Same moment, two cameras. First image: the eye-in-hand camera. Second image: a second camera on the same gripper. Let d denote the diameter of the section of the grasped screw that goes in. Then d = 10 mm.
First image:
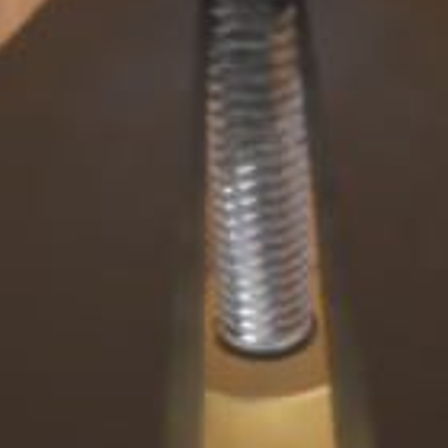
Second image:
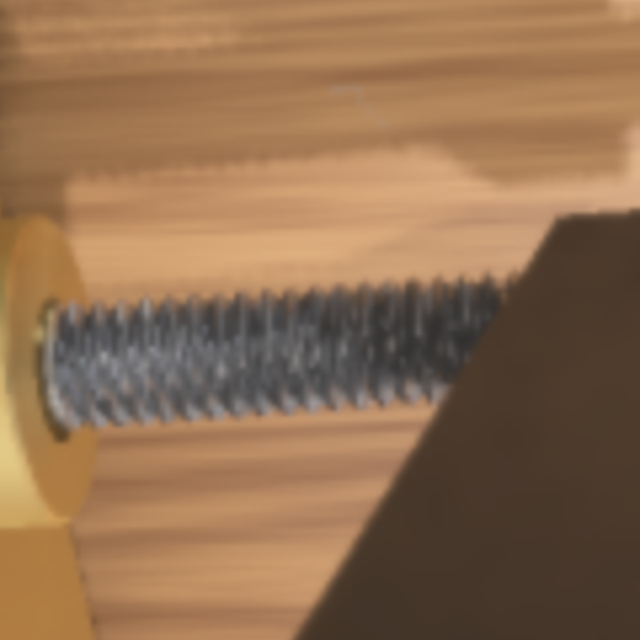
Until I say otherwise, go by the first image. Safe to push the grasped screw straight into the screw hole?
Yes. It's lined up and straight, so slide it straight in.
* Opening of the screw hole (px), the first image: [264, 328]
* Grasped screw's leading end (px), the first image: [264, 324]
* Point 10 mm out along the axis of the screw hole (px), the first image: [261, 254]
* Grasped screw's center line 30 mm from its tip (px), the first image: [255, 82]
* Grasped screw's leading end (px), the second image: [60, 366]
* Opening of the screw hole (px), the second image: [57, 369]
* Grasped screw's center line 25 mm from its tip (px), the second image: [382, 344]
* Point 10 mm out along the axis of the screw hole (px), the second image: [183, 361]
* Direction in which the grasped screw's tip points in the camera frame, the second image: [-0.99, 0.09, 0.05]
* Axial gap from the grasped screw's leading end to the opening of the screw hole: 0.2 mm
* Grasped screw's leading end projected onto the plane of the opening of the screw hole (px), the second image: [58, 366]
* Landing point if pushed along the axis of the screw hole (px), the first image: [264, 325]
